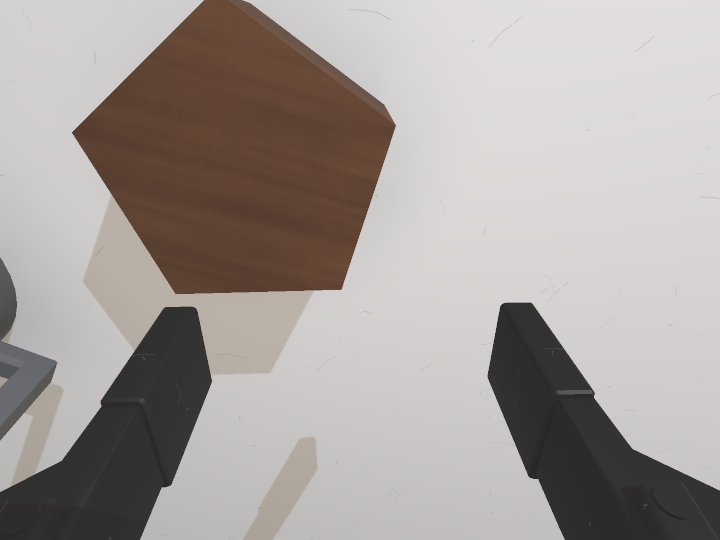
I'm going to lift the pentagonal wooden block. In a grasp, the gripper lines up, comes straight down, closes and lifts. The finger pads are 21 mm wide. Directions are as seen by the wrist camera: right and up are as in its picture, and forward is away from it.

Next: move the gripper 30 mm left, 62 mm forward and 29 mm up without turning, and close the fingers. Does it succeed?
Yes

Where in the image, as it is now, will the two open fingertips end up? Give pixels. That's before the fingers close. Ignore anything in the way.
(186, 244) and (369, 242)
